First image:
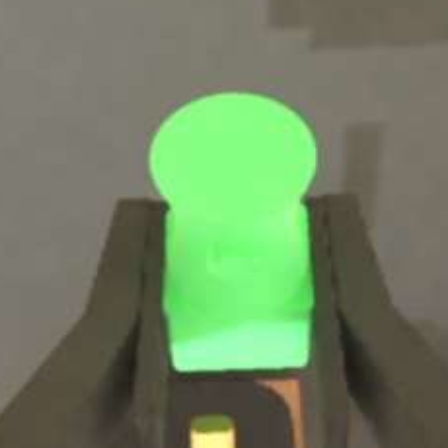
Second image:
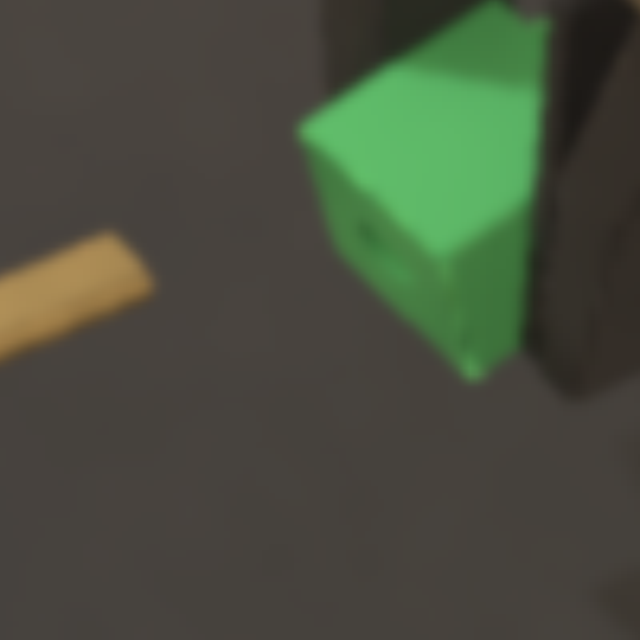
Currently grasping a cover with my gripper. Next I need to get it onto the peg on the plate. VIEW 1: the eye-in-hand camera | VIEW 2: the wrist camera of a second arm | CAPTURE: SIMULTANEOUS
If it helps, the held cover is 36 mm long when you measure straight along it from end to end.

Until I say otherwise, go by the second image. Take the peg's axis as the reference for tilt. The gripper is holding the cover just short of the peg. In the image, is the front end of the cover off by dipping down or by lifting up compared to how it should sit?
down
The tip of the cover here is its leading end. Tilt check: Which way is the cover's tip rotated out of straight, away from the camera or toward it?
The tip is rotated 10° away from the camera.
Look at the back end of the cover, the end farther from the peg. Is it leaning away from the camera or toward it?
Toward it
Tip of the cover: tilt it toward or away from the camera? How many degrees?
Toward, 10°
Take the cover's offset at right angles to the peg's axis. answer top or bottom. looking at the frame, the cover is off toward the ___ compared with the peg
bottom
